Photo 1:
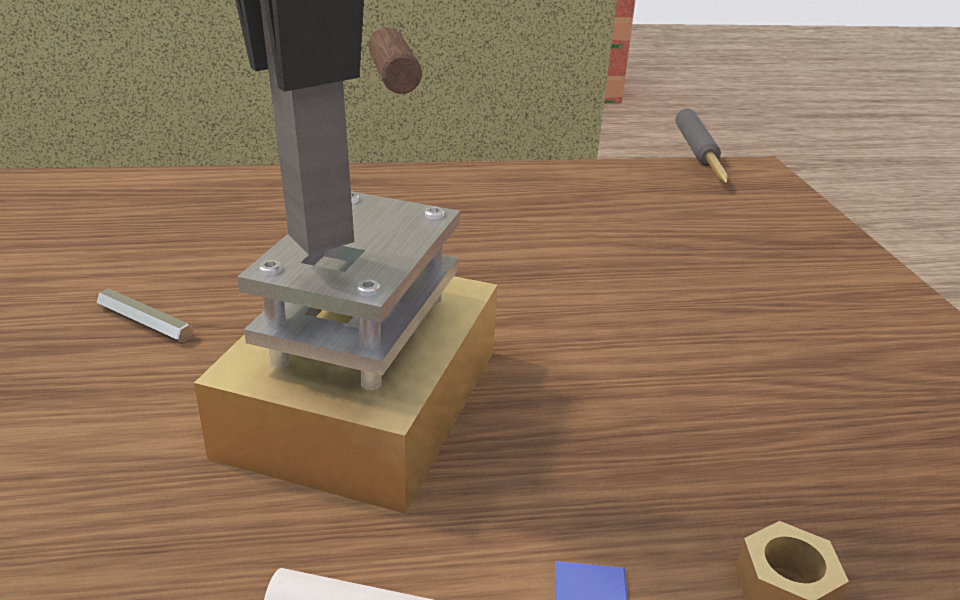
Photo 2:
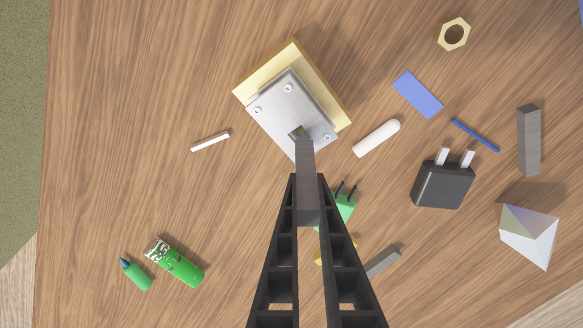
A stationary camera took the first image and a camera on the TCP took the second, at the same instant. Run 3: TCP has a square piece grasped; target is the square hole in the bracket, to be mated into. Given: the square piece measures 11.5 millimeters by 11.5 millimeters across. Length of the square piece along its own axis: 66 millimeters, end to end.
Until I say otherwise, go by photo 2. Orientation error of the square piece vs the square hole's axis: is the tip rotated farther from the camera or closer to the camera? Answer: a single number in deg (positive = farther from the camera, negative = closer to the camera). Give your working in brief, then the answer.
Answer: Tip at (303, 146)
50 mm back along its center line: (306, 197)
If it were straight, that would be at (305, 194)
The difference has a component of 2.7 px farther from the camera
At about 1.47 px/mm, that's 2.7 / 1.47 = 1.8 mm
Its tail end leans asin(1.8 / 50) = 2° that way, so its tip points closer to the camera
Answer: -2
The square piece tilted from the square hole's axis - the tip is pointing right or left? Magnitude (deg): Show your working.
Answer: Tip at (303, 146)
50 mm back along its center line: (306, 197)
If it were straight, that would be at (305, 194)
The difference has a component of 1.2 px right
At about 1.89 px/mm, that's 1.2 / 1.89 = 0.6 mm
Its tail end leans asin(0.6 / 50) = 1° that way, so its tip points left
Answer: 1° left
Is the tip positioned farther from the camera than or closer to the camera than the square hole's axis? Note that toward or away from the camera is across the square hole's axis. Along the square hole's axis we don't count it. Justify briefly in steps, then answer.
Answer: Photo 2: tip at (303, 146), square hole at (299, 135)
Photo 1: tip at (321, 238), square hole at (333, 256)
Let g be the gap along the axis, d the offset away from photo 2's camera, and s the offset to the right in photo 2
s ≈ 2.8 mm
In photo 2 it looks 7.2 mm out along the axis: 0.47 g + 0.88 d - 0.01 s = 7.2
In photo 1 it looks 4.3 mm out along the axis: 0.88 g - 0.21 d - 0.42 s = 4.3
Solving: g = 7.3 mm, d = 4.3 mm
Answer: farther
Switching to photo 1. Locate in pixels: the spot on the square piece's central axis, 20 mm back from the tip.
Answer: (313, 159)
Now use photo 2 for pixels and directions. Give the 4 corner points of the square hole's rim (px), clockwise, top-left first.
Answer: (287, 134), (301, 124), (311, 137), (297, 146)
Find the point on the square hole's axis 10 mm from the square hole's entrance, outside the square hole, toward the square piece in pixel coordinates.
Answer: (299, 143)
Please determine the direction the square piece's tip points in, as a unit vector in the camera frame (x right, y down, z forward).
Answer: [0.00, -0.58, 0.81]
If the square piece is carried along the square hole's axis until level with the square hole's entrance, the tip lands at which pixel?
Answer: (303, 141)
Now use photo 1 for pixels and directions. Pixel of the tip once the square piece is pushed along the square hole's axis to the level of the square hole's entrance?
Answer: (323, 265)
